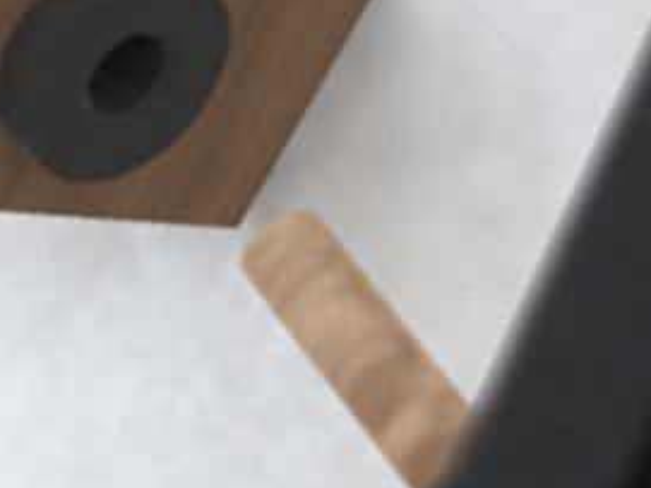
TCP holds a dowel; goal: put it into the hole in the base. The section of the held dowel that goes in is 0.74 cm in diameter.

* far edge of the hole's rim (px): (155, 98)

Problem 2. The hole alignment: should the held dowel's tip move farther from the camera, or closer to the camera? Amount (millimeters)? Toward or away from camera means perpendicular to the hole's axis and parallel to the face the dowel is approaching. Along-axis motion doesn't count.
1.8 mm closer

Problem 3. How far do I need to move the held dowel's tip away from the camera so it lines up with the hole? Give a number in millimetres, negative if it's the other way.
-1.8
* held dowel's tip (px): (282, 245)
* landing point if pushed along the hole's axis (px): (123, 113)
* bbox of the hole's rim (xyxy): [94, 39, 171, 120]

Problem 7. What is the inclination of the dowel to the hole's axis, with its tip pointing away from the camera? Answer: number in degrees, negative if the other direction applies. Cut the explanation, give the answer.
+3

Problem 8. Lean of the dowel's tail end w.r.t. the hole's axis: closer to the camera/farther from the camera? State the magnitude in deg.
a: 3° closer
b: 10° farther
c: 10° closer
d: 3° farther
a
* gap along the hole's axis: 18.7 mm

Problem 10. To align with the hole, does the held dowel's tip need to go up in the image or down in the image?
up

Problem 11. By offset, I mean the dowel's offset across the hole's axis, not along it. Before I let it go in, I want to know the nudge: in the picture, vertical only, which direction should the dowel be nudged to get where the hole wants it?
Up
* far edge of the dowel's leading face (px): (301, 261)
